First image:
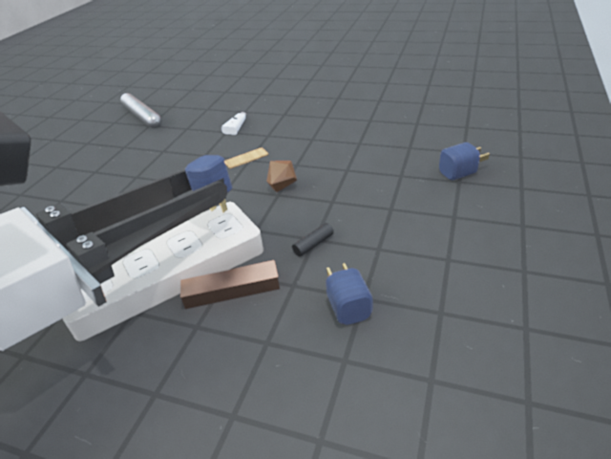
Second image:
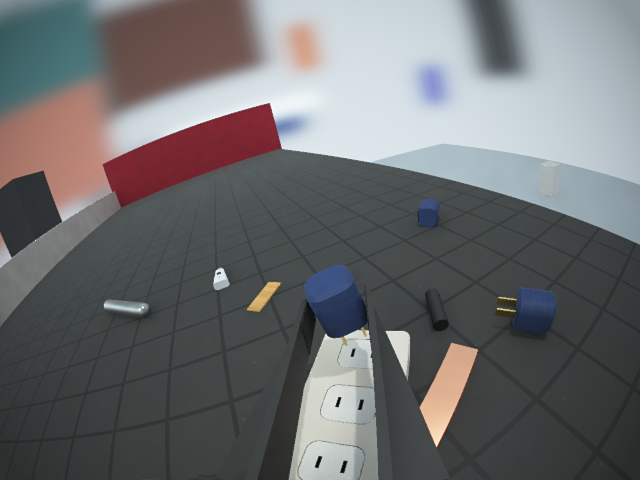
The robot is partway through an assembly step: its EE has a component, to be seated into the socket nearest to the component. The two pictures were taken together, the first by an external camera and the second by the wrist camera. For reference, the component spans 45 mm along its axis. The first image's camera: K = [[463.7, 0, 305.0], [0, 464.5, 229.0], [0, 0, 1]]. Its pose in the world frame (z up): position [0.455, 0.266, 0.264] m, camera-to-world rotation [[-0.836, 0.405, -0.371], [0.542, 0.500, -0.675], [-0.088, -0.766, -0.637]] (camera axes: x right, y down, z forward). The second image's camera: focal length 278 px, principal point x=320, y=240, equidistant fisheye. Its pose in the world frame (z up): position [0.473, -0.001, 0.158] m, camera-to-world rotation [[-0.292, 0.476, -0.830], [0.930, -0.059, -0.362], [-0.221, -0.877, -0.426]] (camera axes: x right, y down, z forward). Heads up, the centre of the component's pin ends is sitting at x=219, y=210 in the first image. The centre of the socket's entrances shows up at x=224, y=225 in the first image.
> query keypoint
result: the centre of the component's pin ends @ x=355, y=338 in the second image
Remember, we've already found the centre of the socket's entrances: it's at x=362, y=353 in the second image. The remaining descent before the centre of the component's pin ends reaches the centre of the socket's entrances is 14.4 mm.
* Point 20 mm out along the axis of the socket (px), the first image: x=220, y=206
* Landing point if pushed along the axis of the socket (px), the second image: x=358, y=353
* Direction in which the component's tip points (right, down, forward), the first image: [0.19, 0.85, 0.49]
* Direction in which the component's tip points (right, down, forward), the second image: [0.40, 0.85, 0.34]
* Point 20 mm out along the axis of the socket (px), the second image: x=358, y=331
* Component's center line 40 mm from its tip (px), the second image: x=329, y=286
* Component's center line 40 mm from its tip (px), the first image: x=205, y=166
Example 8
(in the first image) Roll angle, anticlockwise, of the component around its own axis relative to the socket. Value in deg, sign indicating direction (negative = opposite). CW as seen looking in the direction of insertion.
28
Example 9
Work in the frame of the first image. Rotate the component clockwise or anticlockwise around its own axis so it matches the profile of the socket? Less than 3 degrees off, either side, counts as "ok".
Clockwise
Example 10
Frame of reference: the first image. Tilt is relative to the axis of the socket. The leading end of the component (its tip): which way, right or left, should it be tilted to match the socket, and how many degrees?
Left, 3°
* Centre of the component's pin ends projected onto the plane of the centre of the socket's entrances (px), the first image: x=223, y=224
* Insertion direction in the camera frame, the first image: [0.09, 0.77, 0.64]
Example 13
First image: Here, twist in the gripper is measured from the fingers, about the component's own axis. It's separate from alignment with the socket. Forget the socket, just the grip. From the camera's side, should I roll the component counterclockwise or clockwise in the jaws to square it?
clockwise
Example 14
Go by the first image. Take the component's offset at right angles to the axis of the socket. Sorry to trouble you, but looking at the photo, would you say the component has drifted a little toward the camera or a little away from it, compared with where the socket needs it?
away
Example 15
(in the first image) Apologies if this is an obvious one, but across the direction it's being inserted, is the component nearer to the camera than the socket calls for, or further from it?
further
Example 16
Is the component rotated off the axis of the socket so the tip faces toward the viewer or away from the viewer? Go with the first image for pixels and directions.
Toward
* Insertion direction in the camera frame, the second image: [0.22, 0.88, 0.43]
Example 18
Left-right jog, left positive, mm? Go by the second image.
-2.7 mm
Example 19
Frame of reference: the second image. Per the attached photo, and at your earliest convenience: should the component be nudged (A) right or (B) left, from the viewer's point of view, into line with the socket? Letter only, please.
A
